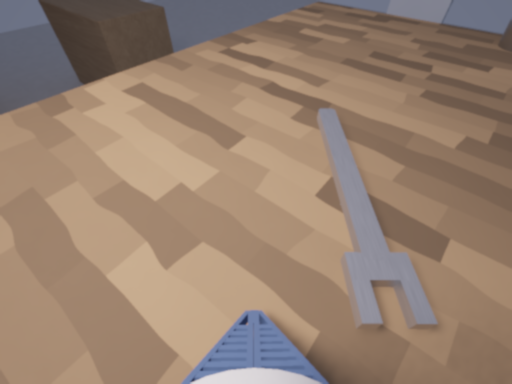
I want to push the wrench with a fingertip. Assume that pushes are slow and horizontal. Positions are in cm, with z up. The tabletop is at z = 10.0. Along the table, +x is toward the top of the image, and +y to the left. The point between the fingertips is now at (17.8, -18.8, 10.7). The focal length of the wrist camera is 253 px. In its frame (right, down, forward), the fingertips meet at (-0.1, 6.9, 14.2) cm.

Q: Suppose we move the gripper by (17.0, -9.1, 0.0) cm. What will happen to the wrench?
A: It slides, and turns clockwise by about 10° (seen from above).
